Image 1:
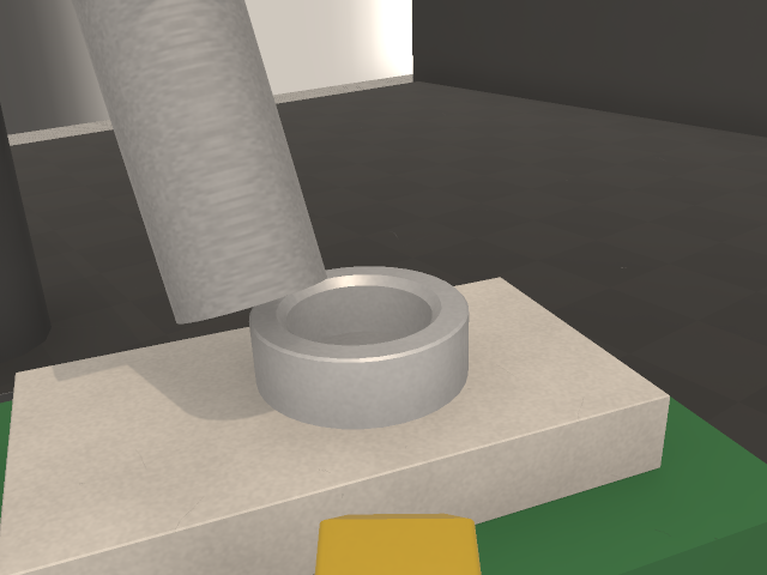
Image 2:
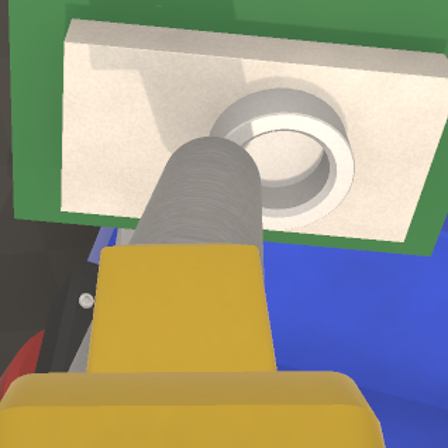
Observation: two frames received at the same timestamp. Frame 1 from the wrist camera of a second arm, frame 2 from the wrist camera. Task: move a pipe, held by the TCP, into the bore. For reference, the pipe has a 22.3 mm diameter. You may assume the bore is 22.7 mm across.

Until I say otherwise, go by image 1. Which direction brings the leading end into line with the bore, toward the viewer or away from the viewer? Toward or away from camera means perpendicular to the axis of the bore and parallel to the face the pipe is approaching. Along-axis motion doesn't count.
away
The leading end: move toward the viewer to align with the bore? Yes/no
no
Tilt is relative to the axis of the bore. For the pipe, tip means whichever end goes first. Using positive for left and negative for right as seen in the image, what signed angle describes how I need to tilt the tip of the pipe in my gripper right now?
12°
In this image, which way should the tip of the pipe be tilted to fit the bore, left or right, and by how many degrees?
Left, 12 degrees
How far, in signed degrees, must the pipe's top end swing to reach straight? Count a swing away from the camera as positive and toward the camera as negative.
-18°
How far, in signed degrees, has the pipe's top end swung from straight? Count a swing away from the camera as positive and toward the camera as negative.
+18°
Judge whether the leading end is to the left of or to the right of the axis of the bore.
left
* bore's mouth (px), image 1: (358, 306)
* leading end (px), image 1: (253, 299)
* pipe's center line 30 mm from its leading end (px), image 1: (188, 94)
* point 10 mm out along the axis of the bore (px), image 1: (355, 245)
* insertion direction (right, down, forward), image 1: [0.04, 0.91, 0.41]
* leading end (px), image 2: (211, 184)
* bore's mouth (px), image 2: (281, 175)
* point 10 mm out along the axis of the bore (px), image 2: (286, 202)
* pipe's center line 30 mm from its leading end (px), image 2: (201, 230)
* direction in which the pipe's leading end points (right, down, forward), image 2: [0.13, -0.18, 0.97]
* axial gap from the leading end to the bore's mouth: 4.9 mm
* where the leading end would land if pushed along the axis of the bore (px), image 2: (210, 171)
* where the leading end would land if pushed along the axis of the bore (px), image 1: (256, 329)
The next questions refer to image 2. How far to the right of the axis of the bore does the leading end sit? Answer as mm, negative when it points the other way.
-16.1
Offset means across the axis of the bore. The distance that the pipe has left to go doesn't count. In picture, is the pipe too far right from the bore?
No
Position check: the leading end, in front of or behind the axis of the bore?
in front
